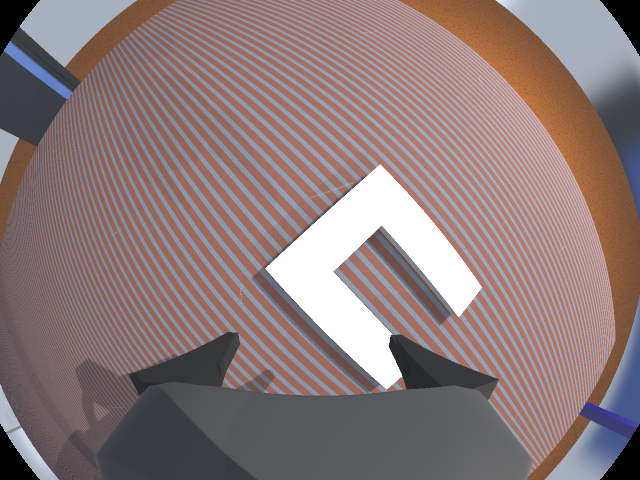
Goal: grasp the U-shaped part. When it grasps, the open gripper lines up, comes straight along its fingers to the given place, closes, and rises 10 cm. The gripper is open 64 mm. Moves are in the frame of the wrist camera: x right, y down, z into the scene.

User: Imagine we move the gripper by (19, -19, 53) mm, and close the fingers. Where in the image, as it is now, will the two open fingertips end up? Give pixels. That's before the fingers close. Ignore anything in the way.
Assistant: (294, 276) and (394, 276)

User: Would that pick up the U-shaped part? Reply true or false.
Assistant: false

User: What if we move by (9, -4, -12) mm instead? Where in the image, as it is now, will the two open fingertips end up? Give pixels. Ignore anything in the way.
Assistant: (250, 343) and (419, 341)

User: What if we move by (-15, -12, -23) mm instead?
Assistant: (177, 327) and (367, 340)

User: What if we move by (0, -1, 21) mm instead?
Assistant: (252, 320) and (378, 322)

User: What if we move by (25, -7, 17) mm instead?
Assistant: (299, 314) and (426, 310)
